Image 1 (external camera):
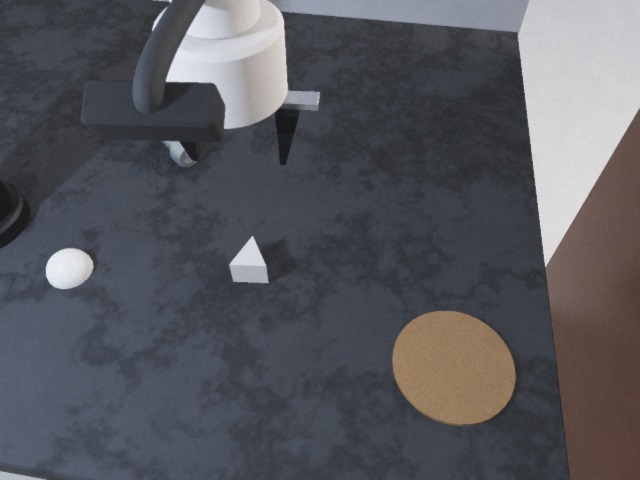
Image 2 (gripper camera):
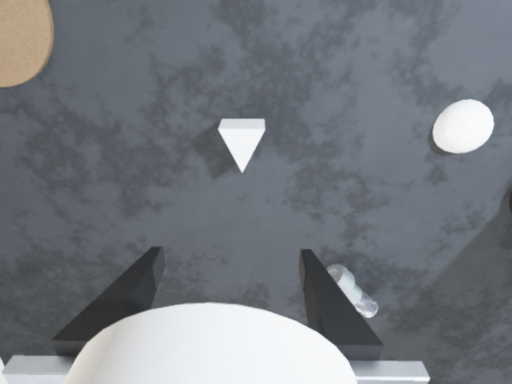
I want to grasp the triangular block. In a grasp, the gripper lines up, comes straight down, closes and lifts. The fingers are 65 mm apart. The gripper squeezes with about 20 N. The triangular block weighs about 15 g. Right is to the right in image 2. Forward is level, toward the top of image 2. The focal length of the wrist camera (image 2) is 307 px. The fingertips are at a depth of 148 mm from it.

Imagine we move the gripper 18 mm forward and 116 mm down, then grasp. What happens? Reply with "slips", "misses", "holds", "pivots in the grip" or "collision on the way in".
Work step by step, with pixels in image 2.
Open fingertips: (200, 141) and (282, 143)
Their height above the table: 16 mm
Way in: clear.
The fingers overlap it by 13 mm from their tips.
Width at the pads: 25 mm
Once gripped, the pads press on it about 25° from head-on.
Weight: about 15 g
Center of mass: (242, 138), 3 mm horizontally from the middle of where it's gripped
The pads can hold that.
Answer: holds

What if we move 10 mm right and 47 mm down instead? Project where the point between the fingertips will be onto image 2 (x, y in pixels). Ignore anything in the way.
(254, 207)

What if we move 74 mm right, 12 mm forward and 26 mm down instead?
(371, 208)

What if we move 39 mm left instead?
(151, 257)

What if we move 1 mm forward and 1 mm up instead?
(231, 255)

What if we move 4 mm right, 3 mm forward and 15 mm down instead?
(241, 234)

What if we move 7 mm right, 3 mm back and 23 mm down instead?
(248, 233)

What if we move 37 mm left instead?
(156, 257)

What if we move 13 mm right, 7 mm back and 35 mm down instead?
(258, 228)
